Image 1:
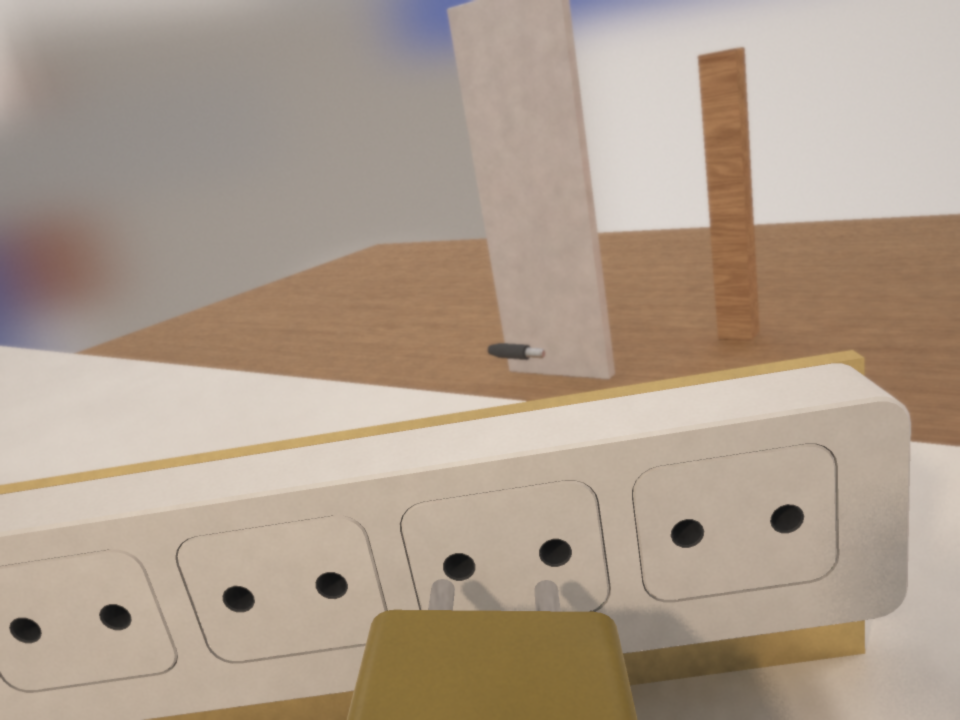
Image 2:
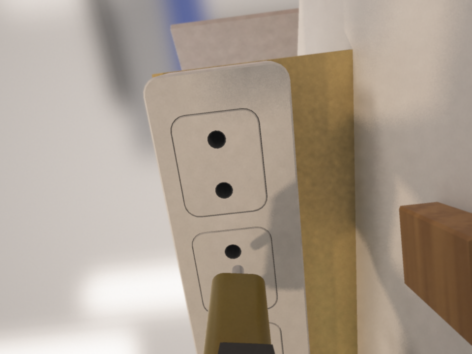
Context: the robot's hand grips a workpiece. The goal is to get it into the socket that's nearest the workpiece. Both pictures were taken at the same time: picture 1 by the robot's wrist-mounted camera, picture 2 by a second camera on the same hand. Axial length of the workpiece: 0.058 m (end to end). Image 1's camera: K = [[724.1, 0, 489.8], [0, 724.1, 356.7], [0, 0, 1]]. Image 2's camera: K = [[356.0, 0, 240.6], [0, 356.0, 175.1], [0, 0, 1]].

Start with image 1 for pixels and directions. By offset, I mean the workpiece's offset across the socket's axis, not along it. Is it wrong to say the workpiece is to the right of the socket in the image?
Yes
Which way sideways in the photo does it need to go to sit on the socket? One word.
right
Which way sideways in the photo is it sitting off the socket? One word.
left
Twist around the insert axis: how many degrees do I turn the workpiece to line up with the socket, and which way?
9.7°, counterclockwise
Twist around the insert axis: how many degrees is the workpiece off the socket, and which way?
9.7°, clockwise
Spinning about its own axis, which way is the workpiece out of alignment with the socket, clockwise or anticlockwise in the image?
It's out clockwise.
